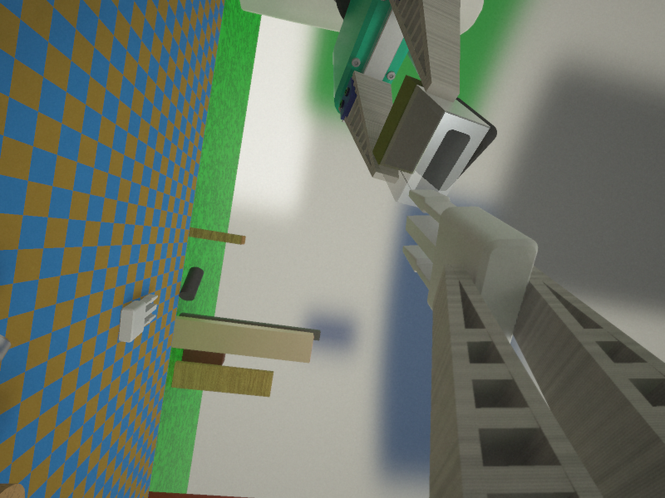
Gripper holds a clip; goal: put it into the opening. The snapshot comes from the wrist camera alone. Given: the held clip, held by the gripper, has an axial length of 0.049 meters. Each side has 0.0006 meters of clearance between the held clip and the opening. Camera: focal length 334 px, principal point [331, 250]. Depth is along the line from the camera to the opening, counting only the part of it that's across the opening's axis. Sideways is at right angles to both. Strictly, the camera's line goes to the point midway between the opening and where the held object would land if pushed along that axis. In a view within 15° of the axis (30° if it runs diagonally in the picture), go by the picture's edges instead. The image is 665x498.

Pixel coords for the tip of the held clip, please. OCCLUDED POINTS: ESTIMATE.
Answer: [417, 221]
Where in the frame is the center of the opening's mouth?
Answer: [440, 167]
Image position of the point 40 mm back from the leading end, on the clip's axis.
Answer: [476, 283]
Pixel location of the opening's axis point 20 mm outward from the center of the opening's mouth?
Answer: [464, 199]
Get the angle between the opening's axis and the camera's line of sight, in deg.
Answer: 35°
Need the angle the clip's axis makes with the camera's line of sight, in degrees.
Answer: 28°
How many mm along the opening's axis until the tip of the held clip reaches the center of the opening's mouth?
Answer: 13.7 mm
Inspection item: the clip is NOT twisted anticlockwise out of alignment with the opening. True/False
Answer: False
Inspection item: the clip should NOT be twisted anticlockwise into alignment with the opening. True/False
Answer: True
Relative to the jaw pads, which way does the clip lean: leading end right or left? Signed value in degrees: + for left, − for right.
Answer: 4
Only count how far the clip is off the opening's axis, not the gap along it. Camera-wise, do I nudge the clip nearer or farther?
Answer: nearer
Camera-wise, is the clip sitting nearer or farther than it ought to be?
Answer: farther
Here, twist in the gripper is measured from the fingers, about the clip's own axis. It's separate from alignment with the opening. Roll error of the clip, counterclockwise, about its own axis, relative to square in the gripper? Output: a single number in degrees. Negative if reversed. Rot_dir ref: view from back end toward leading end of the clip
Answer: 0
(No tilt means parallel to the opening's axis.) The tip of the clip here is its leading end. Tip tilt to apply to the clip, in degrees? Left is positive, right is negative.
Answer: -9°
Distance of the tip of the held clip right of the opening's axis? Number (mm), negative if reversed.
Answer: -15.2
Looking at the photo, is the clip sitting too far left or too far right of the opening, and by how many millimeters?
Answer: Too far left, 15.2 mm
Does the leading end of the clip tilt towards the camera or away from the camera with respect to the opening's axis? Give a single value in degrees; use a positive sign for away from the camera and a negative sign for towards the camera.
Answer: 13
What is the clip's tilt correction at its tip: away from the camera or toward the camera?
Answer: The tip needs 13° toward the camera.
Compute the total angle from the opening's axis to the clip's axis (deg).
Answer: 16°
